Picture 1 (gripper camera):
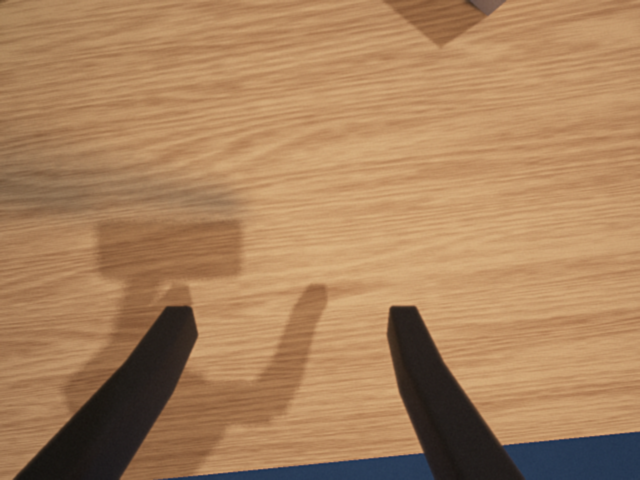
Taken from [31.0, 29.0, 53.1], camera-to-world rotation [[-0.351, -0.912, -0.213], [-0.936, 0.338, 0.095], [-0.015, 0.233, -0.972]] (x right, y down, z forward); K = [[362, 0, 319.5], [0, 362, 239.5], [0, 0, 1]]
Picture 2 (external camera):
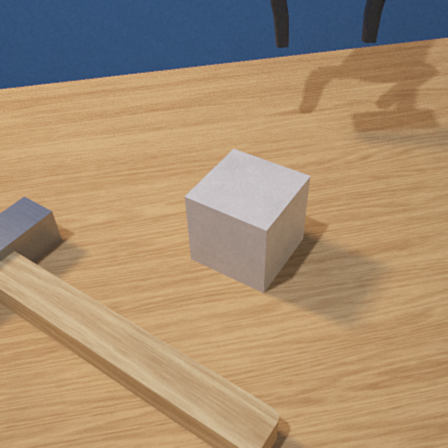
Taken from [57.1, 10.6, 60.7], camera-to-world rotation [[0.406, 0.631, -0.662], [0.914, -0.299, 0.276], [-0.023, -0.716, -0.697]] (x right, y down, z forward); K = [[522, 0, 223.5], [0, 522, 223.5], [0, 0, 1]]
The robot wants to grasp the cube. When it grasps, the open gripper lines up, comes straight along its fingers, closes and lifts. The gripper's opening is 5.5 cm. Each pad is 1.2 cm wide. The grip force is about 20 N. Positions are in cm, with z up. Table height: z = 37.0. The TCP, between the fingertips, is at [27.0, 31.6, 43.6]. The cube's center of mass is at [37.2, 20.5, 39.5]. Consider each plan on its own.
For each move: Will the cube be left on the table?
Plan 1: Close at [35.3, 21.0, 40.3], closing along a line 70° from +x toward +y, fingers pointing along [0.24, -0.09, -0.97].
Yes
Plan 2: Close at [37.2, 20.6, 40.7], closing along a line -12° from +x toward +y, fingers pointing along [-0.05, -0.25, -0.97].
Yes
